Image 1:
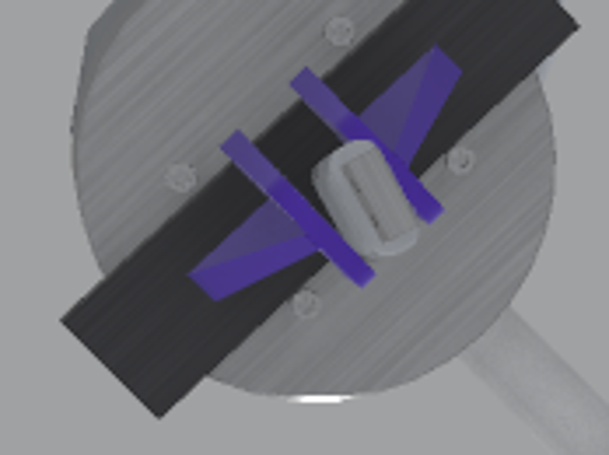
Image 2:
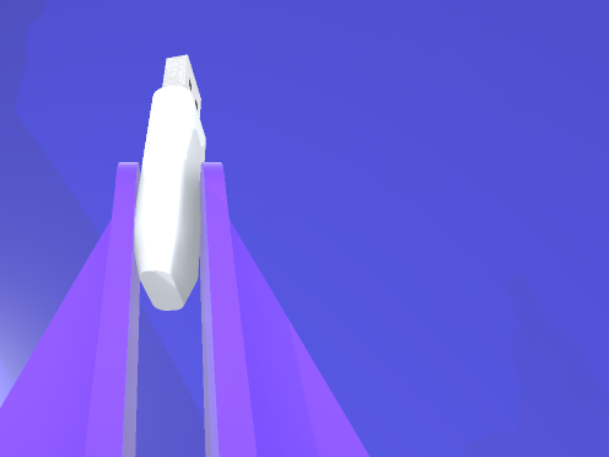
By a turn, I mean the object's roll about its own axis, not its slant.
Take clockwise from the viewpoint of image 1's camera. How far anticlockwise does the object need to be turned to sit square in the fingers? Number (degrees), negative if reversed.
+15

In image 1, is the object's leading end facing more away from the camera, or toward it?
toward
